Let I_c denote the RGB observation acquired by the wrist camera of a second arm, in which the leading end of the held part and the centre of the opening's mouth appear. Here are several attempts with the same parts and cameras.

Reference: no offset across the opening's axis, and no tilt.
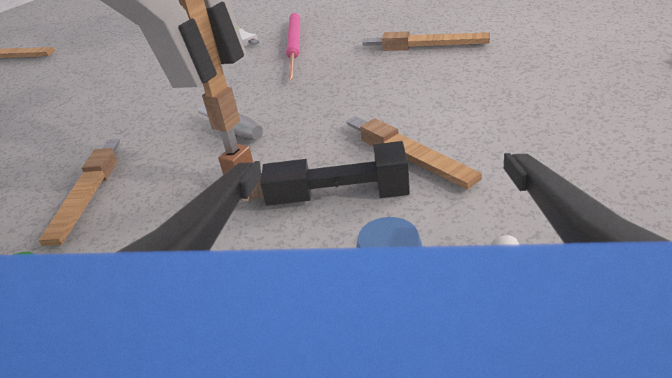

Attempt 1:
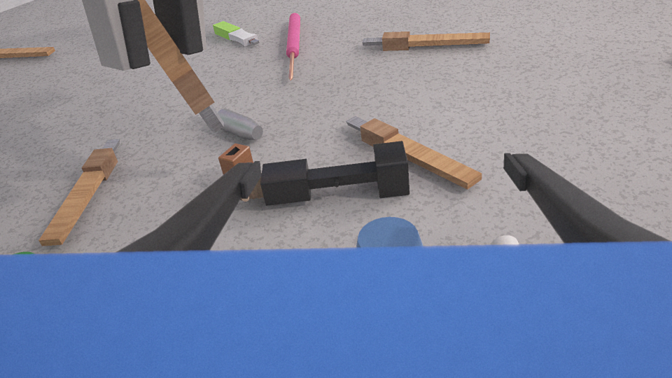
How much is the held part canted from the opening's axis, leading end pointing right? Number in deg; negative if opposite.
17
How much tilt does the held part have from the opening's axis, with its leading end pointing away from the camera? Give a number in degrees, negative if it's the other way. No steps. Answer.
0
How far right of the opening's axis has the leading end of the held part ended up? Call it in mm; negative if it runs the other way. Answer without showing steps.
-3.1
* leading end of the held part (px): (218, 128)

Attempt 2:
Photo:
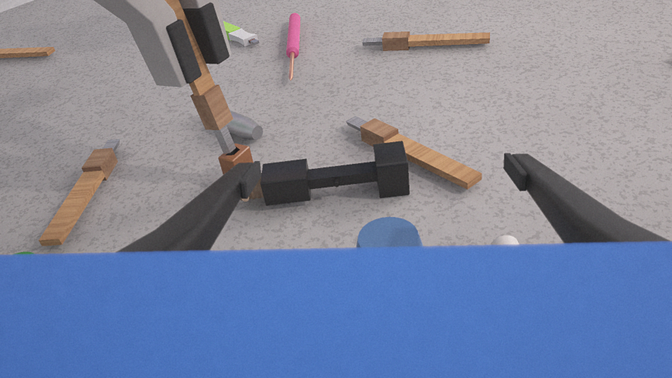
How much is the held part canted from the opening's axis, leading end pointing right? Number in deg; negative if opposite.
7
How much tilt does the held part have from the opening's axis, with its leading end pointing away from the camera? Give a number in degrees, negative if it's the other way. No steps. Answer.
-7
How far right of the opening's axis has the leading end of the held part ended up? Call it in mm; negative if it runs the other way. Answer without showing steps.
-1.0
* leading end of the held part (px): (230, 150)

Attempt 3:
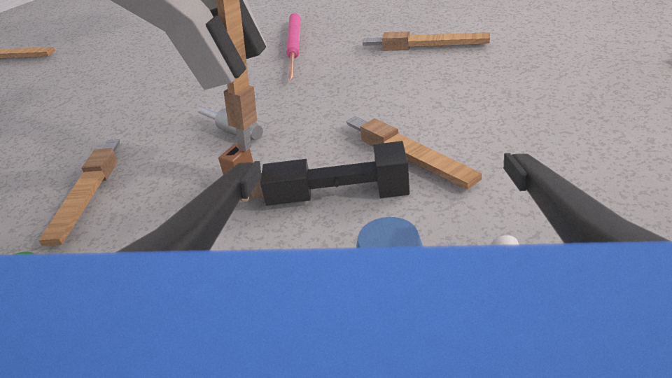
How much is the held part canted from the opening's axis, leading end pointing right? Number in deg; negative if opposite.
-7
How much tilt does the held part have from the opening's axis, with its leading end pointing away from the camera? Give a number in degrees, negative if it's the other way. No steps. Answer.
2
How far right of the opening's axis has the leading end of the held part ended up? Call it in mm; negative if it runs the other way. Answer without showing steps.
5.0
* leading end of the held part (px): (245, 148)

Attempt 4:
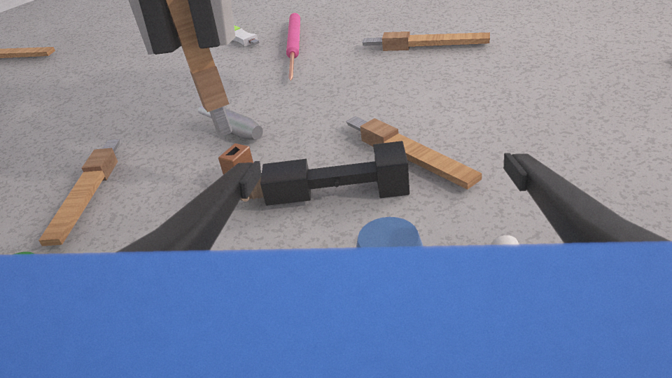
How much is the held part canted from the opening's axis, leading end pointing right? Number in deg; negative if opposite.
4
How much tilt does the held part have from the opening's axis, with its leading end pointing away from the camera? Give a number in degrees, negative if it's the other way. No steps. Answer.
-8
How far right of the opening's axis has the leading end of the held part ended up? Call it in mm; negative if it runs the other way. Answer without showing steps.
-0.9
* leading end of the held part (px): (226, 133)

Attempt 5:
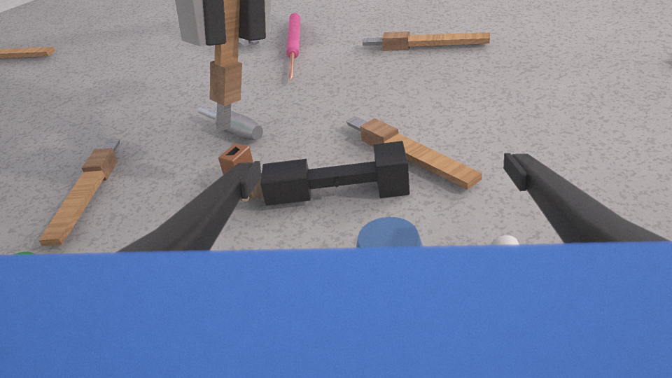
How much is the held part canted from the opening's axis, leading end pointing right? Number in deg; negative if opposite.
-15
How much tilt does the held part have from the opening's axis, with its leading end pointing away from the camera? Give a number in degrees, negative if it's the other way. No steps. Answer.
0
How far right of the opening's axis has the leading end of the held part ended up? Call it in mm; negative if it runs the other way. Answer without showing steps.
-0.9
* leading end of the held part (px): (224, 127)

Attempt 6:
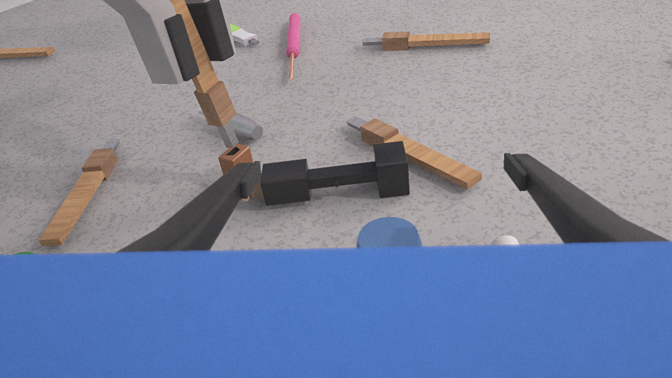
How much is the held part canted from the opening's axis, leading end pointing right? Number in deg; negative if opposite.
7
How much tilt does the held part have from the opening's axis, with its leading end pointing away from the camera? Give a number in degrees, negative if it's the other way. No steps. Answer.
0
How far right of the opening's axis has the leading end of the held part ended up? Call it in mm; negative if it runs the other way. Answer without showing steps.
0.7
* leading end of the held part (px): (233, 144)

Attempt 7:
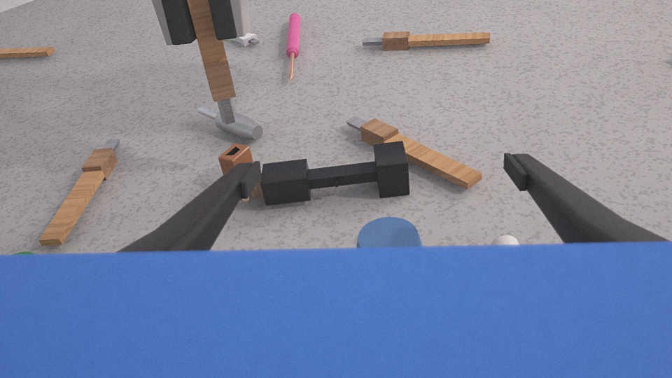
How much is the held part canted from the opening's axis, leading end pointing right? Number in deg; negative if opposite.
-1
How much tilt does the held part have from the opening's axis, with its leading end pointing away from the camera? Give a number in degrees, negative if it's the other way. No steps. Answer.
-1
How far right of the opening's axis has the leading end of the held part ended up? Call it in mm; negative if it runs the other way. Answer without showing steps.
1.8
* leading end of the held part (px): (230, 122)
